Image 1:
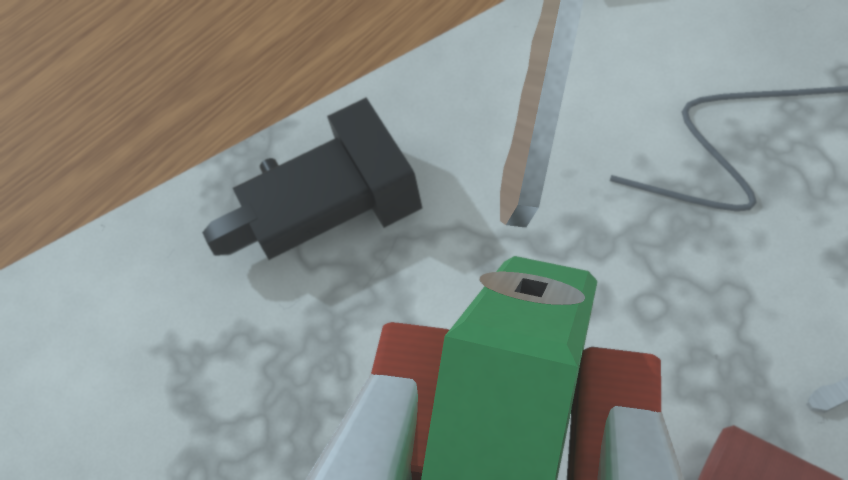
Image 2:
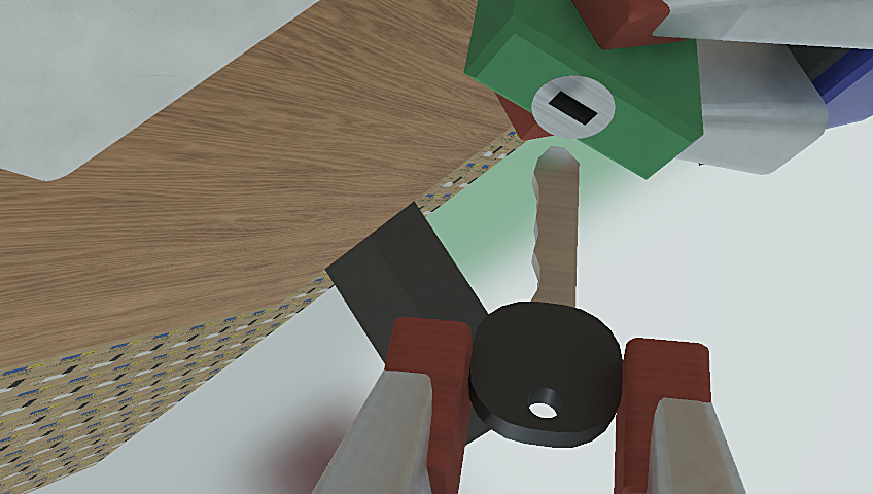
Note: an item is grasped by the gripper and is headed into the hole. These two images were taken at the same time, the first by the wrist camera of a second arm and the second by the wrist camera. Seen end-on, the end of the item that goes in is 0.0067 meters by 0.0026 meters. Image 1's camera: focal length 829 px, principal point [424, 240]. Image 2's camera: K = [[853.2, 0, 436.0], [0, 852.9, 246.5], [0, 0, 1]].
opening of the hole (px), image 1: [531, 287]
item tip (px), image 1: [512, 224]
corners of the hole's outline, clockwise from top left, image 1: [522, 278], [548, 283], [541, 297], [514, 292]
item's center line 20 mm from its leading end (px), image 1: [548, 53]
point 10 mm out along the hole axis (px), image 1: [546, 205]
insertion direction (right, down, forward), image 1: [-0.15, 0.96, 0.22]
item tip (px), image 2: [556, 153]
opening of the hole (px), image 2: [573, 108]
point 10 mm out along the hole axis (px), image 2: [570, 153]
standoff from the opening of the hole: 7 mm
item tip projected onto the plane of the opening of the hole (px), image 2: [558, 121]
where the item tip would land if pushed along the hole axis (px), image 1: [502, 281]
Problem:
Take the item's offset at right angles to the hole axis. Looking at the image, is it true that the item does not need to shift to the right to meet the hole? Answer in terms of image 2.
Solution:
No
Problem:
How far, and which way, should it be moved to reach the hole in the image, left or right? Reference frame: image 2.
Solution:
2 mm right
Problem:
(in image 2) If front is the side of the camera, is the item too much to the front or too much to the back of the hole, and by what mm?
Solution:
Too much to the back, 3 mm.
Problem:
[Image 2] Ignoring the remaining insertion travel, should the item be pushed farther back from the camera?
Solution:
No.
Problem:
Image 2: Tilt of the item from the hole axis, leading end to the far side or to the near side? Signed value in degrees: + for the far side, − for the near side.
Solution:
1
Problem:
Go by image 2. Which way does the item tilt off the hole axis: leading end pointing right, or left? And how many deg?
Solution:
left, 1 degree
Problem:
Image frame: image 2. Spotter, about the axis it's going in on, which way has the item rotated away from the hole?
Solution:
Counterclockwise
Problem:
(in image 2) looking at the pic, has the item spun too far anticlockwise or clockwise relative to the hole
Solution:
anticlockwise
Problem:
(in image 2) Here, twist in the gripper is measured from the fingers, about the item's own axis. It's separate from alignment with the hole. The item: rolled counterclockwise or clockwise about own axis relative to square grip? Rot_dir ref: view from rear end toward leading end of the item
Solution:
clockwise
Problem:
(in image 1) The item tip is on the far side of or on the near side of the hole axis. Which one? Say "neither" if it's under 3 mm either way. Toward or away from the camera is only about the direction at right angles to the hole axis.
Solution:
neither
